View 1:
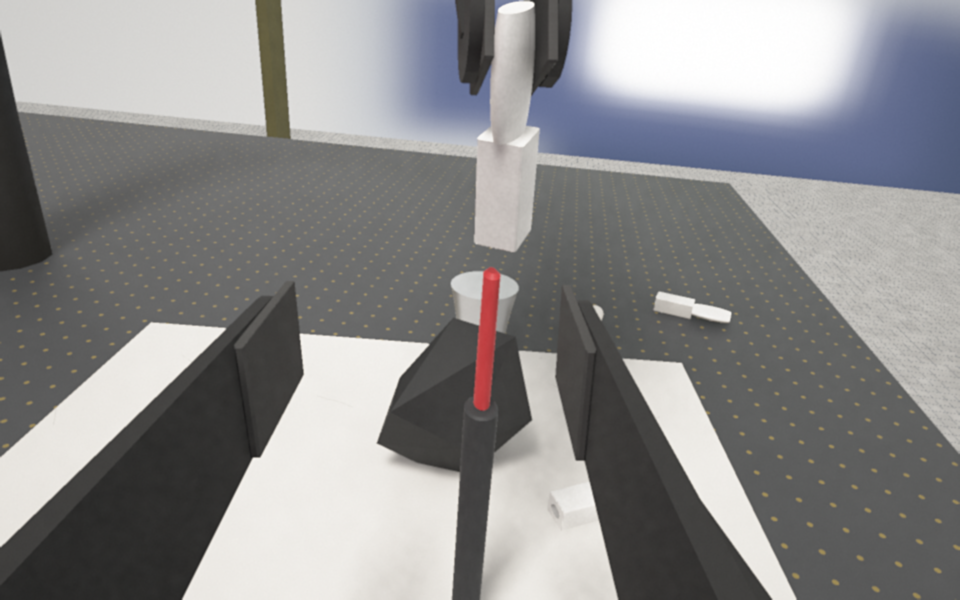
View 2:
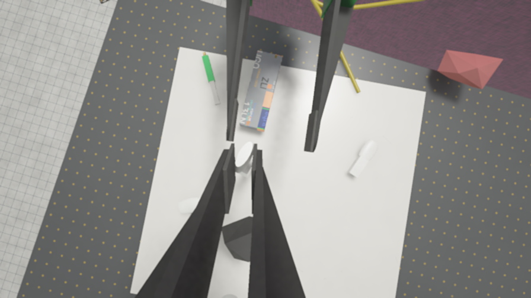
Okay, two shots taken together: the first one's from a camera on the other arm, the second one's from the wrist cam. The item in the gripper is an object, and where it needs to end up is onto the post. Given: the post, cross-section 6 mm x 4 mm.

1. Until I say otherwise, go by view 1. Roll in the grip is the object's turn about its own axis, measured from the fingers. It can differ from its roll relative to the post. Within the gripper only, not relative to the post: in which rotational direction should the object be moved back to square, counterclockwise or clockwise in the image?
Counterclockwise
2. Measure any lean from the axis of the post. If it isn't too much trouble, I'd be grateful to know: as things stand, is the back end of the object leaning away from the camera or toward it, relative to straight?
Toward
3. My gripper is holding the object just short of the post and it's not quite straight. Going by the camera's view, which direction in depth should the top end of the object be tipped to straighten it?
Away from the camera
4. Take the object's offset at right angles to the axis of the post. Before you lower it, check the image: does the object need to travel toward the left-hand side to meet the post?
Yes
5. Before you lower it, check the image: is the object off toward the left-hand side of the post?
No
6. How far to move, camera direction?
1 mm toward the camera.
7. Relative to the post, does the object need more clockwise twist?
No.
